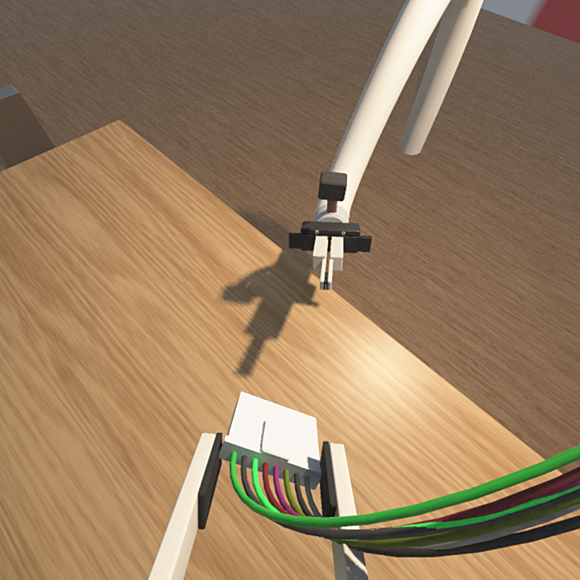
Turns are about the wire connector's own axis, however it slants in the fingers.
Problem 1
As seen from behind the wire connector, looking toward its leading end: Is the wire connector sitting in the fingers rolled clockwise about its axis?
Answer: yes

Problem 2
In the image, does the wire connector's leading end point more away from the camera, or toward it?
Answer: away

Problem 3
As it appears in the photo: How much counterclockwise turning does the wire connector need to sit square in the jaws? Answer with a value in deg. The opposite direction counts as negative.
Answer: 17
